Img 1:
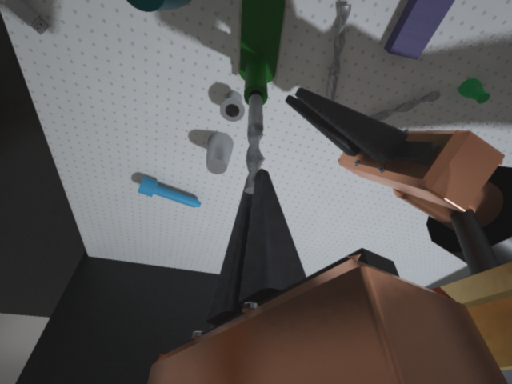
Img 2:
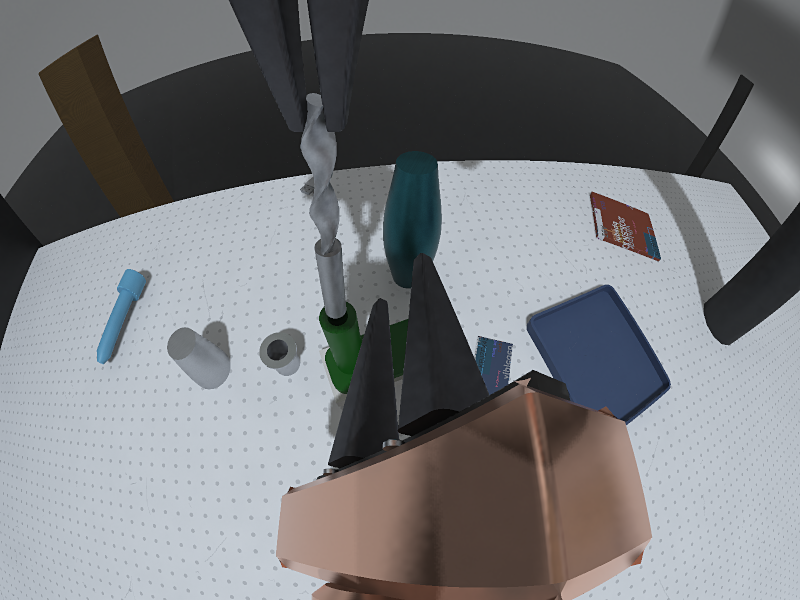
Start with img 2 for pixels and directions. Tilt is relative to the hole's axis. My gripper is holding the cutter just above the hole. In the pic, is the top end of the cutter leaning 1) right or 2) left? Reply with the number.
1
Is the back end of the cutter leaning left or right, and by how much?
Right, 4.1°
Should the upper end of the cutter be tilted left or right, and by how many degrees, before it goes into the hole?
Left, 4.1 degrees
